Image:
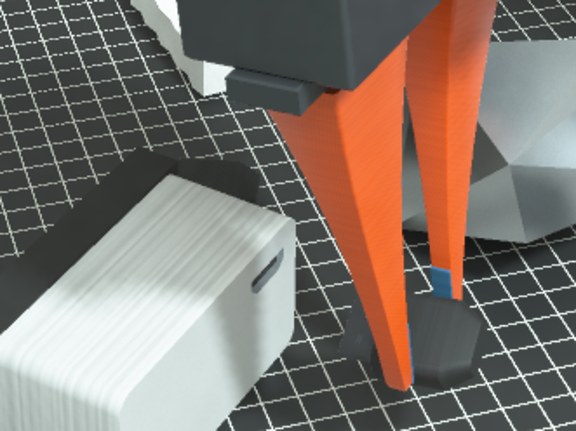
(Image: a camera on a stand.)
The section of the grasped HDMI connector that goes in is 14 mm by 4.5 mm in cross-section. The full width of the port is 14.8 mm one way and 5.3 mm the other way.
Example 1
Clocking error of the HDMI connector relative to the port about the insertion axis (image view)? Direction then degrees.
CCW 26 deg
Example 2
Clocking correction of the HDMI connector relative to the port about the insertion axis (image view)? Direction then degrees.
CW 26 deg
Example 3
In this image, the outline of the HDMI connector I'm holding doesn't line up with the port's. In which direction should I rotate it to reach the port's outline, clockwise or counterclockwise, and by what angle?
Clockwise, 26°.
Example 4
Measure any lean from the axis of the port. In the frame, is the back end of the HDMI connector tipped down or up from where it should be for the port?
up
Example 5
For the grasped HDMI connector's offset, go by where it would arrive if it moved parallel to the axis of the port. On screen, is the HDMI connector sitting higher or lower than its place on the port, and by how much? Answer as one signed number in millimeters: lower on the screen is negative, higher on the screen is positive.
-5.3 mm
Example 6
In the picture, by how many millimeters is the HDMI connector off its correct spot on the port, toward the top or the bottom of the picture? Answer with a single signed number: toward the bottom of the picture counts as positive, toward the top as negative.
+5.3 mm
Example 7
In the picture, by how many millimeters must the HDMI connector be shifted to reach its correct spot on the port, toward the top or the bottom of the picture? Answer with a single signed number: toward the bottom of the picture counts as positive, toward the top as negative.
-5.3 mm
